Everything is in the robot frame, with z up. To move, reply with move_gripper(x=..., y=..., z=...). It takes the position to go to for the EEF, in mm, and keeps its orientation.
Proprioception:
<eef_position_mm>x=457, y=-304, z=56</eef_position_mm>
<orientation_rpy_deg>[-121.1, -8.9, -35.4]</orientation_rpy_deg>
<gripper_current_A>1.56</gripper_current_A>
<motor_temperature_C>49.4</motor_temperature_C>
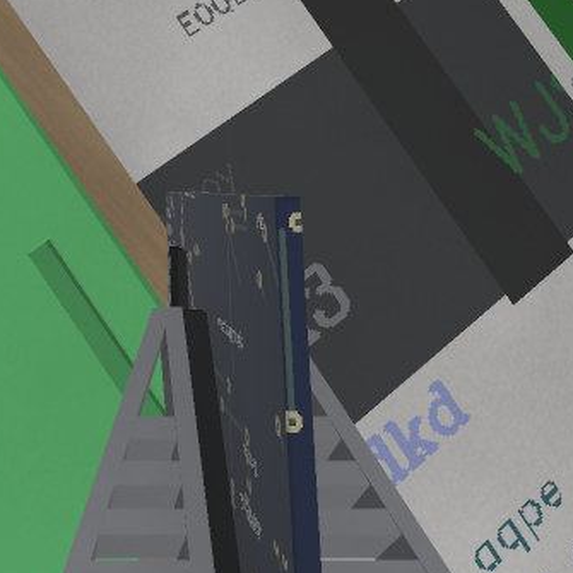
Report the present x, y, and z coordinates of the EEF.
x=457, y=-304, z=56
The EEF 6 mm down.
move_gripper(x=457, y=-304, z=50)
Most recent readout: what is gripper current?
1.56 A
